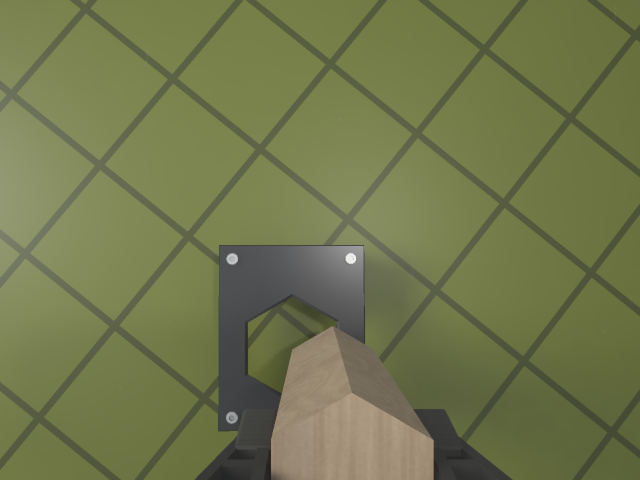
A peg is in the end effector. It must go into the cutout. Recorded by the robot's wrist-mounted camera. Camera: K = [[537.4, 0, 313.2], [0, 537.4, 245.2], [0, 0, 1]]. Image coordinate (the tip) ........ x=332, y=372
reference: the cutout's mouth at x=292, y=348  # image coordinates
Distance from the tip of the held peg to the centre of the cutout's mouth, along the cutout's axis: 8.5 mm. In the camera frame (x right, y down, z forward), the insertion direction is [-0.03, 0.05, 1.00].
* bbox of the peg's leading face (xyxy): [292, 328, 373, 416]
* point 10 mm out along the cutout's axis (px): x=292, y=352
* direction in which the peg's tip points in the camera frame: [0.00, 0.03, 1.00]
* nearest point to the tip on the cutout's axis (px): x=292, y=351
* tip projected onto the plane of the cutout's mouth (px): x=331, y=368
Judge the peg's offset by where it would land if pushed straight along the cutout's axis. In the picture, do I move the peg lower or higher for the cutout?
Move it higher in the picture.
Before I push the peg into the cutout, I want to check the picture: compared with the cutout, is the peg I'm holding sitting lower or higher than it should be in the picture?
lower
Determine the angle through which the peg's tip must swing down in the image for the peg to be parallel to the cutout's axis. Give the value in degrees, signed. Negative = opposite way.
1
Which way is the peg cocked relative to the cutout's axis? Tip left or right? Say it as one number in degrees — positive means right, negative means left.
2
